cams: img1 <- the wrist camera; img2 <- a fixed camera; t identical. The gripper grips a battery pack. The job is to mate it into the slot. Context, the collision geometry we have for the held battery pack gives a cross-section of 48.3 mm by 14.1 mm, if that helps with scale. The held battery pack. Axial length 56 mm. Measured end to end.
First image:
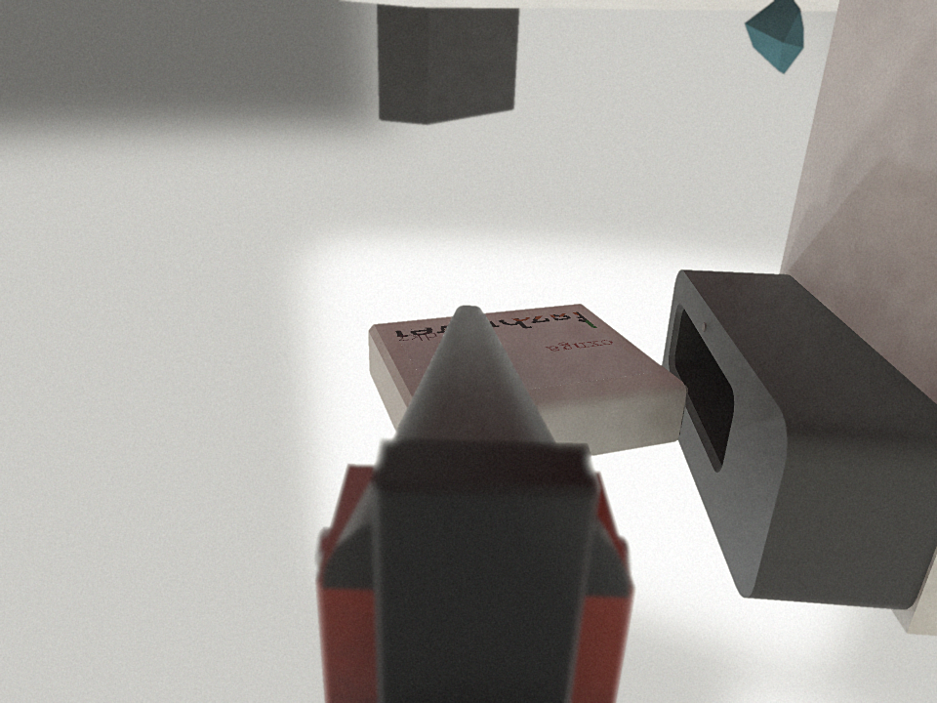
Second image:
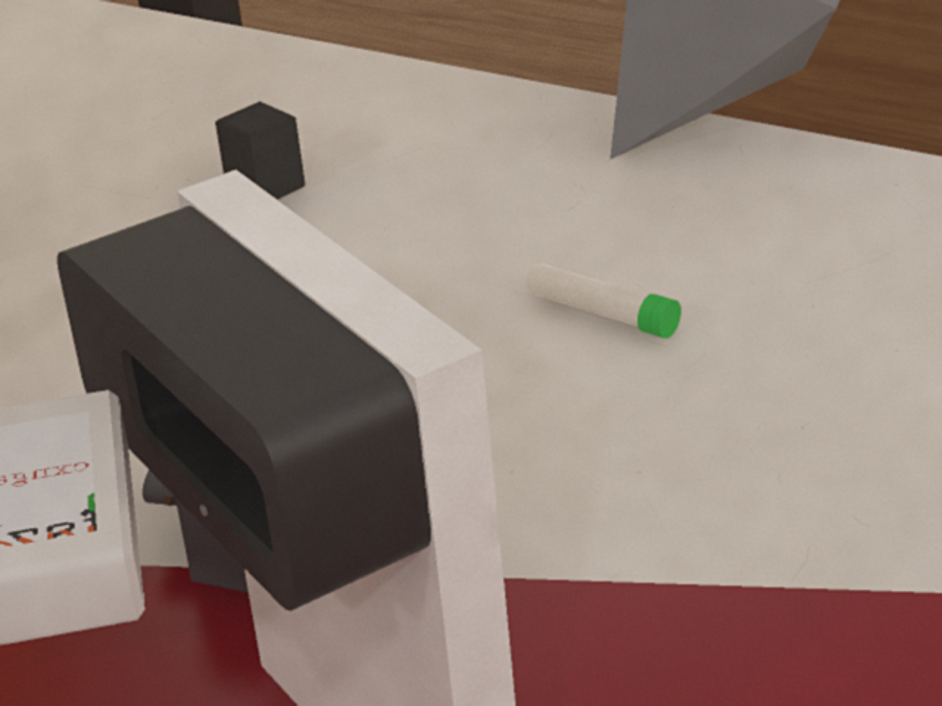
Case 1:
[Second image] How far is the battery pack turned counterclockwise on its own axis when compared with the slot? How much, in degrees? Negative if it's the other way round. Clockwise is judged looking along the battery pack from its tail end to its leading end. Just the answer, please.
-1

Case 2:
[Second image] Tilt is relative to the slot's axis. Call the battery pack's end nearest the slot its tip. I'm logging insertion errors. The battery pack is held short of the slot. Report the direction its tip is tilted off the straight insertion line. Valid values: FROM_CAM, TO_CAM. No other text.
TO_CAM

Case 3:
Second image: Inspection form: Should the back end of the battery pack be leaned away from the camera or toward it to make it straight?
The back end should be leaned 18° toward the camera.

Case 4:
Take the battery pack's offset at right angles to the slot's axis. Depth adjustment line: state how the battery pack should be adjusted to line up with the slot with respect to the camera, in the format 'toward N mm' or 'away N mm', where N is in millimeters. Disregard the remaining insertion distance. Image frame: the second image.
away 4.6 mm

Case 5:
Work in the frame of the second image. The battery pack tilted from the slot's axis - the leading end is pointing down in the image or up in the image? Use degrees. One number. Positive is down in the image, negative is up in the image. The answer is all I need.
13

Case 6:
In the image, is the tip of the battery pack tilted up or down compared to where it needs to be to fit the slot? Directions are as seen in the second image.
down
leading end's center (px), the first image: [627, 364]
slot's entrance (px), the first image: [695, 378]
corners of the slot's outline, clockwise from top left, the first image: [678, 304], [734, 399], [718, 472], [668, 363]
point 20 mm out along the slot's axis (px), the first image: [605, 373]
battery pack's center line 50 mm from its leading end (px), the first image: [419, 392]
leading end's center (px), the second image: [130, 498]
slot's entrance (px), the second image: [193, 451]
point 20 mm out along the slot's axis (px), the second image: [85, 496]
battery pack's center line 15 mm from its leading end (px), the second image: [38, 514]
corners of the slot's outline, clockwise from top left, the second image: [122, 350], [257, 480], [271, 561], [137, 427]
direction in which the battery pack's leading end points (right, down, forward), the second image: [0.98, -0.17, 0.13]
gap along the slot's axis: 14.4 mm
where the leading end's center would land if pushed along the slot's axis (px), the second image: [208, 465]
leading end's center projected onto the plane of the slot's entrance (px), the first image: [690, 368]
